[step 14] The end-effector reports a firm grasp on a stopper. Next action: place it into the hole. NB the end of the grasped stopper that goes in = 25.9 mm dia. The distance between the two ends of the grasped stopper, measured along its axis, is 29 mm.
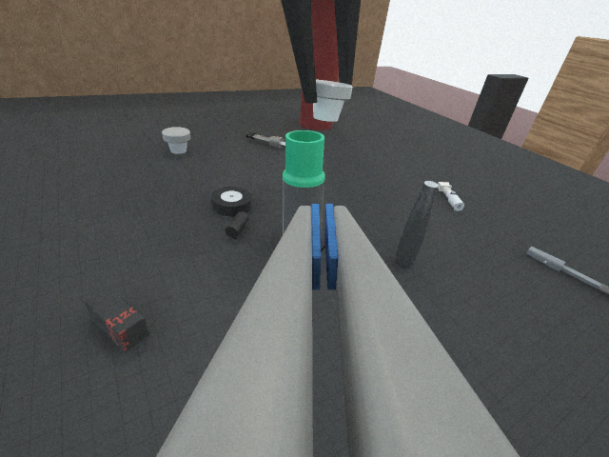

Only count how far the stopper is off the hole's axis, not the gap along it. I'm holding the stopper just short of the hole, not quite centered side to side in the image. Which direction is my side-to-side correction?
Leftward.

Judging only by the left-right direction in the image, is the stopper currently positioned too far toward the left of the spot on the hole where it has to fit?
No

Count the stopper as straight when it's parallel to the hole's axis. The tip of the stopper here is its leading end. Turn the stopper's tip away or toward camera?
away

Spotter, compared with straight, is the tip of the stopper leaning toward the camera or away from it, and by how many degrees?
Toward the camera, 5.6°

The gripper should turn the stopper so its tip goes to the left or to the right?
So the tip goes to the right.

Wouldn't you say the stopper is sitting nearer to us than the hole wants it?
No

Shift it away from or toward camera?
Toward
